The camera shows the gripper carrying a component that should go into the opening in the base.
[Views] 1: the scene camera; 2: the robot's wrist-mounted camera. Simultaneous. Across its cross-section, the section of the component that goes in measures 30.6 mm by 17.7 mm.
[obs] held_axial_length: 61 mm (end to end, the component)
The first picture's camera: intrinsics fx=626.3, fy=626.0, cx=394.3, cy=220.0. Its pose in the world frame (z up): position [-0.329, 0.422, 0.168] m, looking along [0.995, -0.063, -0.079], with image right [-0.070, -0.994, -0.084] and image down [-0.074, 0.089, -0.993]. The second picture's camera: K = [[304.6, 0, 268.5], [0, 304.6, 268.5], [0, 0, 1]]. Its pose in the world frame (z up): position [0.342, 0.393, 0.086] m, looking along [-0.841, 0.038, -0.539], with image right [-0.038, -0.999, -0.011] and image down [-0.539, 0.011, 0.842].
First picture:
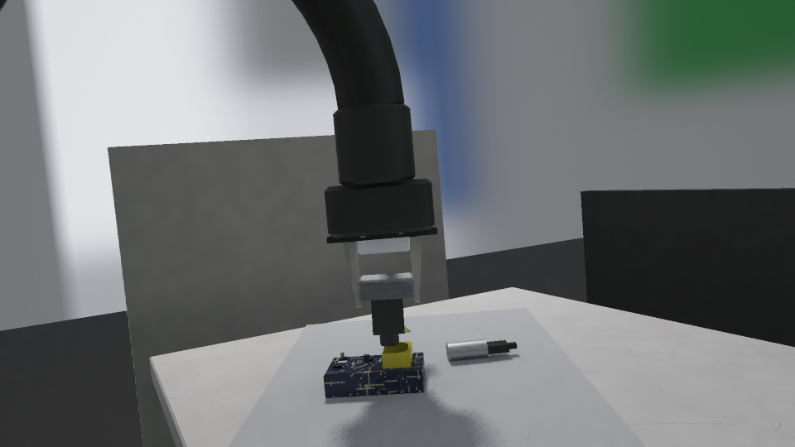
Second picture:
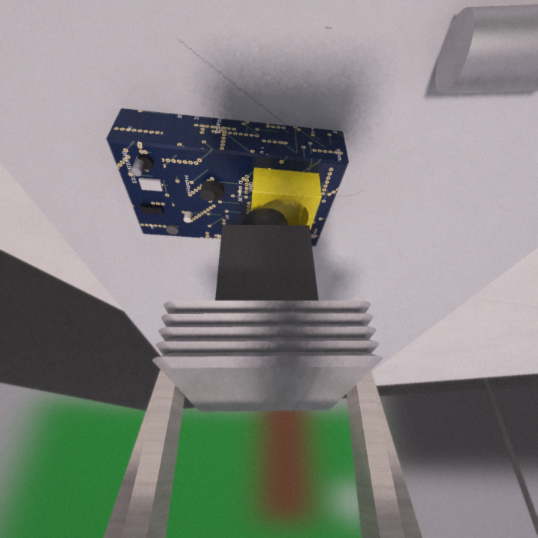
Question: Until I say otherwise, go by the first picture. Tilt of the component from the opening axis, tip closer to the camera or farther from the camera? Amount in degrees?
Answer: 2 degrees closer

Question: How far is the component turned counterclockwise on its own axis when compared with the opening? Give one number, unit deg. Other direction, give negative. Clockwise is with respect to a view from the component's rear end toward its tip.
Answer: 4

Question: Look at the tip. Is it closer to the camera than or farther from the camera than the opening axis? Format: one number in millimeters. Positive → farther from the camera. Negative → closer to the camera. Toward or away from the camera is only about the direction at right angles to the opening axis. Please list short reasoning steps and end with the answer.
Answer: The first picture: tip at (389, 342), opening at (397, 347)
The second picture: tip at (264, 234), opening at (280, 228)
Let g be the gap along the axis, d the offset away from the first picture's camera, and s the offset to the right in the first picture
s ≈ -6.4 mm
In the first picture it looks 5.2 mm out along the axis: 0.96 g + 0.28 d = 5.2
In the second picture it looks 2.2 mm out along the axis: 0.76 g - 0.64 d + 0.03 s = 2.2
Solving: g = 4.8 mm, d = 2.0 mm
Answer: 2.0

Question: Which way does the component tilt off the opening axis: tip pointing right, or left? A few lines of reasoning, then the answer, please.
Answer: Tip at (389, 342)
50 mm back along its center line: (386, 289)
If it were straight, that would be at (385, 290)
The difference has a component of 1.5 px right
At about 1.07 px/mm, that's 1.5 / 1.07 = 1.4 mm
Its rear end leans asin(1.4 / 50) = 2° that way, so its tip points left
Answer: Left

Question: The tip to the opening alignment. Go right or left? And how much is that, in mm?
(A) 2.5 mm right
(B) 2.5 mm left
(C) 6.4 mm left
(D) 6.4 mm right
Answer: D

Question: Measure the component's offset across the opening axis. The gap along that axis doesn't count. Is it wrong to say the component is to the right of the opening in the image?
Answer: Yes

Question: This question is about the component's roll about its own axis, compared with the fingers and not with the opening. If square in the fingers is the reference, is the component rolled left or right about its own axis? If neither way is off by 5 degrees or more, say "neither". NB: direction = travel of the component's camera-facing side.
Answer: neither
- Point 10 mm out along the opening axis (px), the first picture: (396, 337)
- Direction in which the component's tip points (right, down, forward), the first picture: [0.06, 1.00, 0.05]
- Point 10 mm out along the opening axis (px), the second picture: (280, 247)
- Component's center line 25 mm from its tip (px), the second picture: (265, 287)
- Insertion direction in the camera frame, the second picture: [0.01, -0.84, 0.54]
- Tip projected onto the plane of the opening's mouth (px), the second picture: (265, 224)
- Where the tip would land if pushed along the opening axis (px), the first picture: (390, 347)

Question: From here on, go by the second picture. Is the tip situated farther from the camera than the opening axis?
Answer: No

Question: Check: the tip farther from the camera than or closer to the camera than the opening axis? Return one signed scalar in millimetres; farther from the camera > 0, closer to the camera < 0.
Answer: -2.2

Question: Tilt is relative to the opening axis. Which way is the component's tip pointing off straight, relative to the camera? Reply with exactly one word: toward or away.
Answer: away
